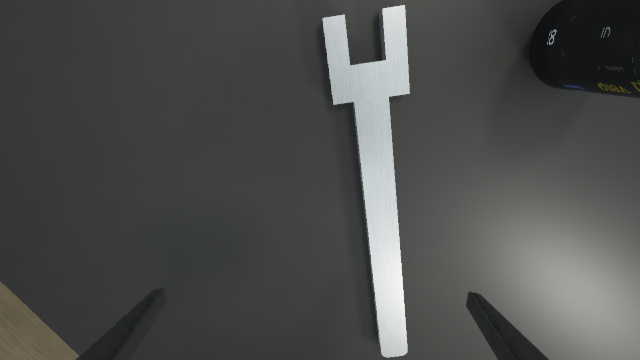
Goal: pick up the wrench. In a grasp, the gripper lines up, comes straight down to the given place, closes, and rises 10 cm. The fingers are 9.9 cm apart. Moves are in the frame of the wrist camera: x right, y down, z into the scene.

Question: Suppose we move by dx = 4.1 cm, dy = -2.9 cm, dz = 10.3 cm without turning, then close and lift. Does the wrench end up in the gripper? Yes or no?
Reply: Yes

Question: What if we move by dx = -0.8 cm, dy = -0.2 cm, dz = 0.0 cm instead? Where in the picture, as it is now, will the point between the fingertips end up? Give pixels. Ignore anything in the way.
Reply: (293, 290)

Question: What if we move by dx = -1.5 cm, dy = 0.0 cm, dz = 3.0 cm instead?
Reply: (282, 272)

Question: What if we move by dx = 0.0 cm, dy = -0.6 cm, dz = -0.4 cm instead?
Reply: (316, 281)

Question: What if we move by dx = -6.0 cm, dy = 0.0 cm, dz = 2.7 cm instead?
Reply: (169, 274)

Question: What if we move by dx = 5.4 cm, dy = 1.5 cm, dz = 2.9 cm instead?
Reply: (448, 308)

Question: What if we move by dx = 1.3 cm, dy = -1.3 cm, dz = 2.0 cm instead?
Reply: (350, 244)

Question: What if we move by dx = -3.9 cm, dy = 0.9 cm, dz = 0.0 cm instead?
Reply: (199, 323)
